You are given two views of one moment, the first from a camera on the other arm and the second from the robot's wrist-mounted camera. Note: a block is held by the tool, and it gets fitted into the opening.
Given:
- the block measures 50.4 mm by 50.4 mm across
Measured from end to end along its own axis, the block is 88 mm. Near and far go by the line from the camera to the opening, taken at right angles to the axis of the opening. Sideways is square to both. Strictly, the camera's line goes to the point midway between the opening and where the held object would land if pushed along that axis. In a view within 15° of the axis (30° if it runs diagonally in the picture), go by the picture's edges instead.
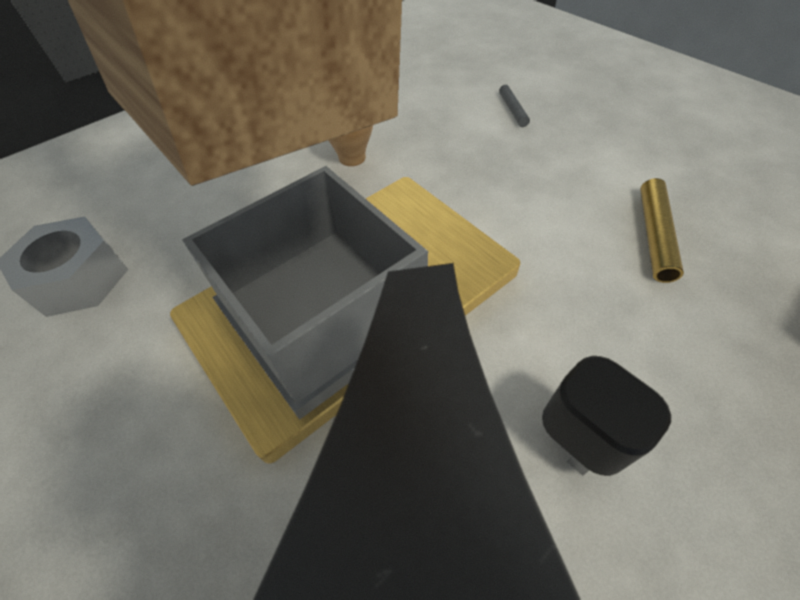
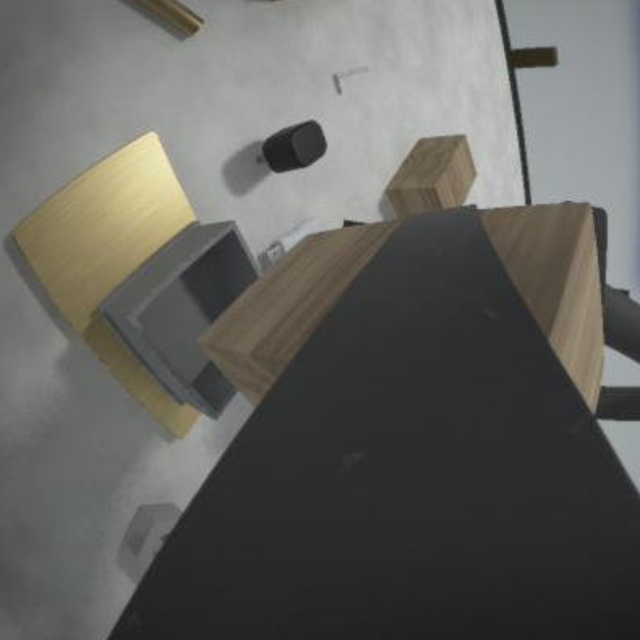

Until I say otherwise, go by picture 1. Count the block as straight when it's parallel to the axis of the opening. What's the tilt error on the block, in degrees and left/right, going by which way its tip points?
6° left

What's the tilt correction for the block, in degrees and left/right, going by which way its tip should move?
6° right

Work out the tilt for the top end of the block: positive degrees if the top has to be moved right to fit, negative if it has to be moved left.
-6°

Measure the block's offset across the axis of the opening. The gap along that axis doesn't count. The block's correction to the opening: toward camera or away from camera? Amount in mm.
Toward camera, 1 mm.

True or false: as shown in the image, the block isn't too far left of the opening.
False

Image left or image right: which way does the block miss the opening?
Image left

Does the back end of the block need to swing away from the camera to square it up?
No

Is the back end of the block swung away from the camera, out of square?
Yes

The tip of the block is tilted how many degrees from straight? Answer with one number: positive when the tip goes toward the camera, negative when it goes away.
+5°
